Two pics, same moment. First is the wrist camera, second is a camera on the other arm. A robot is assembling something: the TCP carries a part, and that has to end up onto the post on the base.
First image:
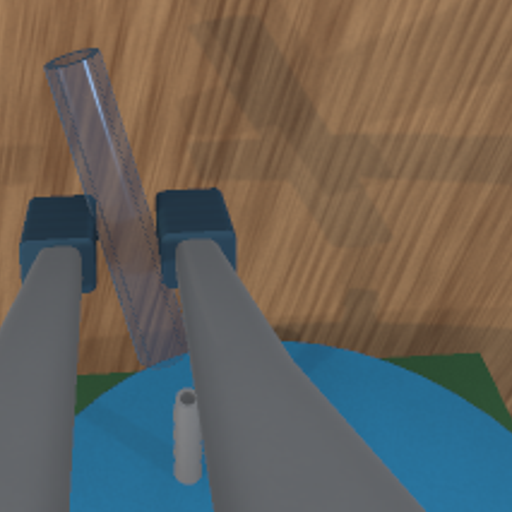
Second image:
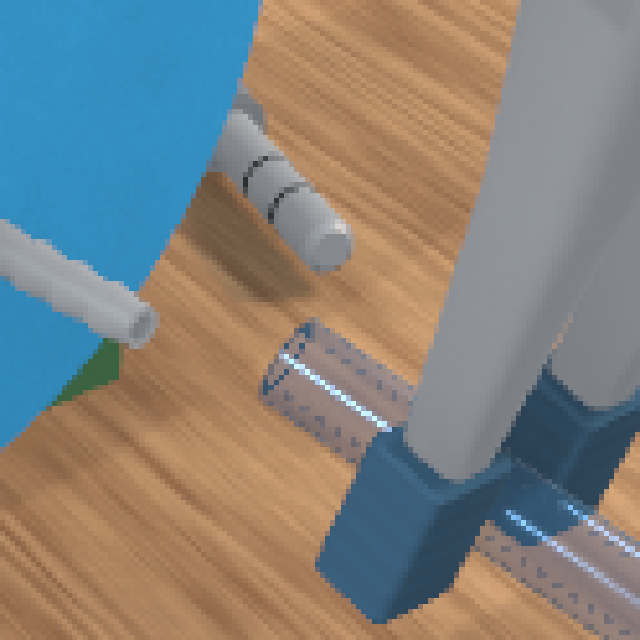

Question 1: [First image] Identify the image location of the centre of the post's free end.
(187, 398)
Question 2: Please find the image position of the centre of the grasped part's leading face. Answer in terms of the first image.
(164, 352)
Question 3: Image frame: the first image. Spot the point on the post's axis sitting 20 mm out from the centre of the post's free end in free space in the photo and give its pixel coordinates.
(187, 309)
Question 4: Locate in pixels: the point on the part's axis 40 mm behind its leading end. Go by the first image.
(87, 106)
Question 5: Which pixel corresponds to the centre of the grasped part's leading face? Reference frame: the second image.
(286, 358)
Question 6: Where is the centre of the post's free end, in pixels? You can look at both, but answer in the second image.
(142, 327)
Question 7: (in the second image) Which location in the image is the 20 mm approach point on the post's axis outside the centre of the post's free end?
(312, 423)
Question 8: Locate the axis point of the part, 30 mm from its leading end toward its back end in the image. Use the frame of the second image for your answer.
(579, 561)
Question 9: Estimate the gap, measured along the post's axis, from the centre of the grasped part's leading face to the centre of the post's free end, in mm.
13.4 mm
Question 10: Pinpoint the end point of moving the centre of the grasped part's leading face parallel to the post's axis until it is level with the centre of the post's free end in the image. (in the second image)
(173, 296)
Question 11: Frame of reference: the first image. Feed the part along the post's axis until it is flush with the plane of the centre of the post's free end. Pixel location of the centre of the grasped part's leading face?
(166, 410)
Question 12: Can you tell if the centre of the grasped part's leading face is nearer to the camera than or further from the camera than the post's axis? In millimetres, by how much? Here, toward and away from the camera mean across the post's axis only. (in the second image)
Further, 1.8 mm
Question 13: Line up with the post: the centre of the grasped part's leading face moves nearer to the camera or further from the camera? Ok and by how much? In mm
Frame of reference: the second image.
Nearer, 1.8 mm
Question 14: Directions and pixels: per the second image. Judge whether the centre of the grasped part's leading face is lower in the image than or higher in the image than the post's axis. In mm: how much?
Higher, 3.7 mm
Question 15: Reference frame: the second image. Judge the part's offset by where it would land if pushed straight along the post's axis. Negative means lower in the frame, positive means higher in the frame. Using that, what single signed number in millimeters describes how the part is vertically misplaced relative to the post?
+3.7 mm
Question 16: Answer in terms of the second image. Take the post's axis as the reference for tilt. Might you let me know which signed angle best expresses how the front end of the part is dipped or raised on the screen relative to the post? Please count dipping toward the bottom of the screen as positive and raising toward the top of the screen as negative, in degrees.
-6°
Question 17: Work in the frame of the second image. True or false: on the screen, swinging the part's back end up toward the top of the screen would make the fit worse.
False
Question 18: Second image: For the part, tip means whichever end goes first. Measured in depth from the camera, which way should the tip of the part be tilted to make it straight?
Away from the camera
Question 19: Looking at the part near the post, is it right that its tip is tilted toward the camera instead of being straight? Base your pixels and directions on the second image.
Yes
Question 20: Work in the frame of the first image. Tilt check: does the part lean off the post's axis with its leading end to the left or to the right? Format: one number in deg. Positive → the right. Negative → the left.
15
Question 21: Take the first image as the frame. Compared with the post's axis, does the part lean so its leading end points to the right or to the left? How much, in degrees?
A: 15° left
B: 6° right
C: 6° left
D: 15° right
D
